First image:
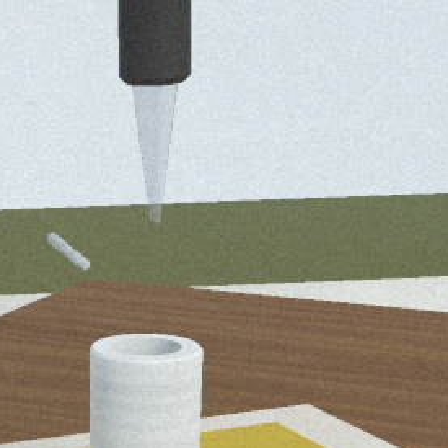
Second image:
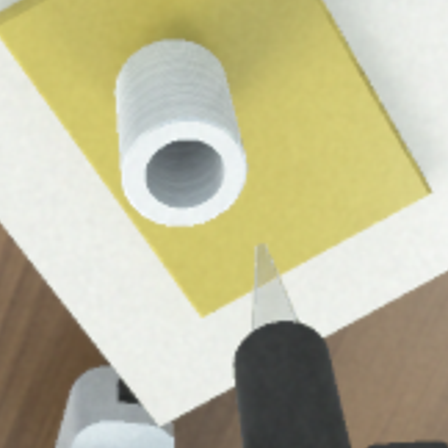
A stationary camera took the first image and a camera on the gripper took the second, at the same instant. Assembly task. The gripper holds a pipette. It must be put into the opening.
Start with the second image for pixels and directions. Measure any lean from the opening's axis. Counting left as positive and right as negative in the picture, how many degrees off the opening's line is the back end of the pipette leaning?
2°
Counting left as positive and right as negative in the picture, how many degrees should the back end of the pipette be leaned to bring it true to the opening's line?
-2°
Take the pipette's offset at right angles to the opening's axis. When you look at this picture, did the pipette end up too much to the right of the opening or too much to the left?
right
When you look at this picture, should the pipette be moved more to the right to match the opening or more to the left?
left
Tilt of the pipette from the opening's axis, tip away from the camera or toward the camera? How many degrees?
Away, 2°
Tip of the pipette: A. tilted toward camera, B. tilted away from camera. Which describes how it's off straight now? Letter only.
B
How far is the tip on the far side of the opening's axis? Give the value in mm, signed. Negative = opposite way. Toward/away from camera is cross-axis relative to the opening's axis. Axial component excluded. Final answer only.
+2
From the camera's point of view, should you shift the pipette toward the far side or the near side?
The near side
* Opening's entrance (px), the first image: [146, 346]
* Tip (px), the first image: [155, 222]
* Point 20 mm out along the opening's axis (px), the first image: [148, 213]
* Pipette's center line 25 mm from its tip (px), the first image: [154, 52]
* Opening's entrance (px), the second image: [185, 174]
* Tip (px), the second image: [261, 248]
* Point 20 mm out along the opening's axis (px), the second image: [199, 261]
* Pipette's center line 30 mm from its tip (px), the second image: [290, 413]
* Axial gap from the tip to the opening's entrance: 17 mm
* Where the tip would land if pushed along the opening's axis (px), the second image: [244, 174]
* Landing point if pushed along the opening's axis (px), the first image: [152, 333]
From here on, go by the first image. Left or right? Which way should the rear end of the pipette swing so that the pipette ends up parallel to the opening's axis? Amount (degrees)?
Right, 1°
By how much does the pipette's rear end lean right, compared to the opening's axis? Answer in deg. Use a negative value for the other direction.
-1
